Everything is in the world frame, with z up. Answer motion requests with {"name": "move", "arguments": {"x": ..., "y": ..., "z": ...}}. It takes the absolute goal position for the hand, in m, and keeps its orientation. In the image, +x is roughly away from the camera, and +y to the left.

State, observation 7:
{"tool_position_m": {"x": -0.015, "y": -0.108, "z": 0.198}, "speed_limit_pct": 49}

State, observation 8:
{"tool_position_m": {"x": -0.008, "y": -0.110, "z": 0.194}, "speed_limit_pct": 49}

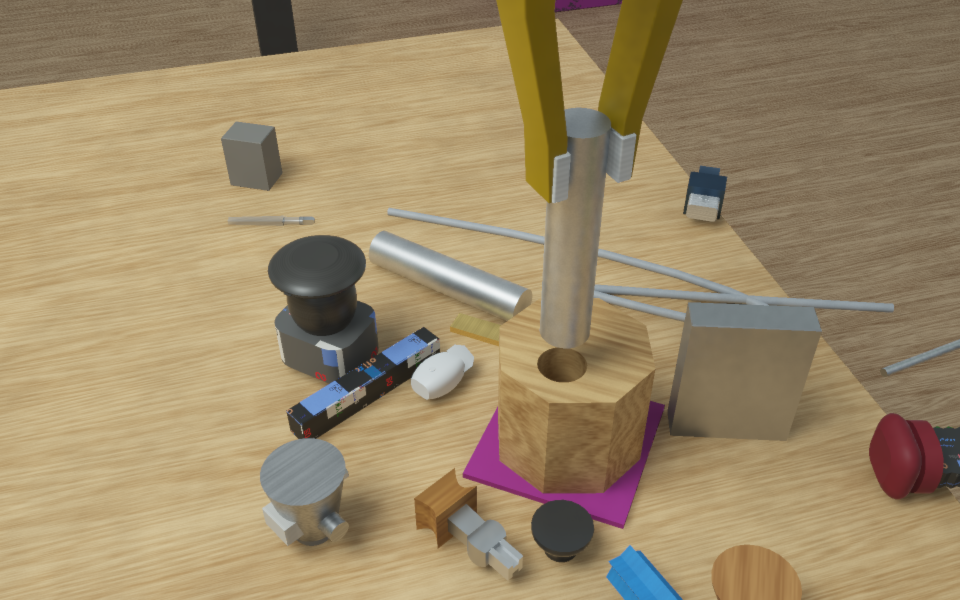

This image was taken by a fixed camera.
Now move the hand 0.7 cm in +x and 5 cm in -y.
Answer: {"name": "move", "arguments": {"x": -0.001, "y": -0.160, "z": 0.194}}

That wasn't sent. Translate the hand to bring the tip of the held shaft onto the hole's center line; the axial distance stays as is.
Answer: {"name": "move", "arguments": {"x": -0.008, "y": -0.110, "z": 0.194}}

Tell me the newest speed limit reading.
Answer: 49%

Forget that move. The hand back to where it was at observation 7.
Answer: {"name": "move", "arguments": {"x": -0.015, "y": -0.108, "z": 0.198}}
